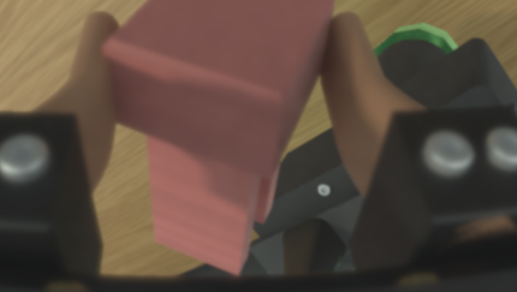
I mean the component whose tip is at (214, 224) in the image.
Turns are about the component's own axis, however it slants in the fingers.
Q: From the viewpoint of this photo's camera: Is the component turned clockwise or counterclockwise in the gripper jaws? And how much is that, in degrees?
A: 26 deg clockwise

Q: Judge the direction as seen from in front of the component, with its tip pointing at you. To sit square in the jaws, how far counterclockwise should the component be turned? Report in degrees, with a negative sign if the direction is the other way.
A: -26

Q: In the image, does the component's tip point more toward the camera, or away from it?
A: away

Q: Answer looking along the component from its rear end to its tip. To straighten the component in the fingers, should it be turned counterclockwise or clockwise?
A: counterclockwise

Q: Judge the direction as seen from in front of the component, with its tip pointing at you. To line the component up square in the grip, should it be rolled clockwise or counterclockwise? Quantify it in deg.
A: 26 deg clockwise
